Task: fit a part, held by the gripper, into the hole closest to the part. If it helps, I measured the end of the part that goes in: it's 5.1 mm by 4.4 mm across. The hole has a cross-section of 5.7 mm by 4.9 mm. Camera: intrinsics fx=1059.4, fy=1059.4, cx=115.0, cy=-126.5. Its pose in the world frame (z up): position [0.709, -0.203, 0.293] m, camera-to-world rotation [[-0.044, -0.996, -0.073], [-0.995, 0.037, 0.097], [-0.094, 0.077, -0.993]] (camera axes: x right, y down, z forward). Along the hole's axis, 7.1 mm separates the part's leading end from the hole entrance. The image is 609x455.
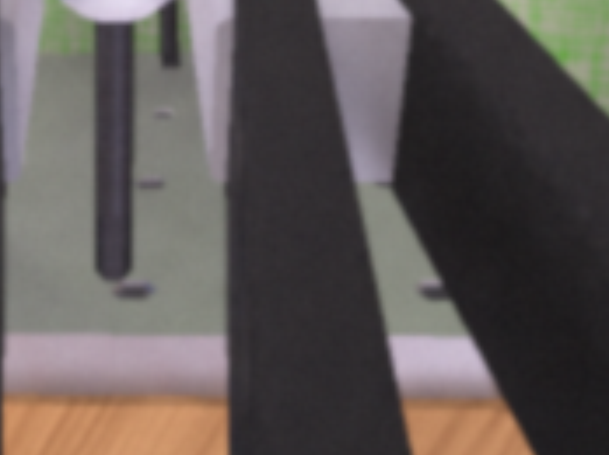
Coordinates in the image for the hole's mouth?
[133, 290]
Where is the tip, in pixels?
[113, 271]
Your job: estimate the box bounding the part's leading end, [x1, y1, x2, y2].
[95, 260, 131, 282]
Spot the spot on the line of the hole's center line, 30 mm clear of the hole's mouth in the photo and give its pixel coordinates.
[124, 82]
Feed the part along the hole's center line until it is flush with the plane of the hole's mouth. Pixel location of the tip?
[115, 323]
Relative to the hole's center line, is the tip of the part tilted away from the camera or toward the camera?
away
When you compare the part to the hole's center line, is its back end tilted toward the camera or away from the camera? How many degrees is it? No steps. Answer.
toward, 12°
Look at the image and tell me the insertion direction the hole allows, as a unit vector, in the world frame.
[-1.00, 0.00, 0.00]
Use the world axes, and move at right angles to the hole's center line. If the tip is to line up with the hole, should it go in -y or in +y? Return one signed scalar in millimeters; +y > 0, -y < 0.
-1.6
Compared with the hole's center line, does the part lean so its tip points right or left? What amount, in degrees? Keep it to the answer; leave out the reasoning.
left, 3°
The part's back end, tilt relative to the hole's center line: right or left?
right
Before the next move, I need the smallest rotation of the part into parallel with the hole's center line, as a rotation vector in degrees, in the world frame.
[0, 12, 4]
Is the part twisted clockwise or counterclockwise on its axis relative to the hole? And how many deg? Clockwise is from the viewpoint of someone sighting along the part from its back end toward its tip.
Hard to tell from this view: somewhere between 22° clockwise and 21° counterclockwise. A closer look or another angle would help.
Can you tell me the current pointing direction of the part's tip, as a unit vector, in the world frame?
[-0.98, 0.07, -0.21]
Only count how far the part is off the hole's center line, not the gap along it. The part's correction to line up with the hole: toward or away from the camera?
Away
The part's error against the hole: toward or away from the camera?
Toward
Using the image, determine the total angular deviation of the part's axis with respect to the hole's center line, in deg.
13°
